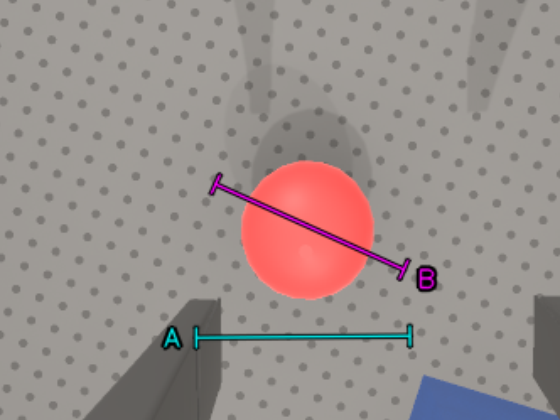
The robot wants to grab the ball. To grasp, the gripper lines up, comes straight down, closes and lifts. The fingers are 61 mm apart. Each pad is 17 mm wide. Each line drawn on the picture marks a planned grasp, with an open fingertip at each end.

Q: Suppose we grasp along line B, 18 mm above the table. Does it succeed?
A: Yes
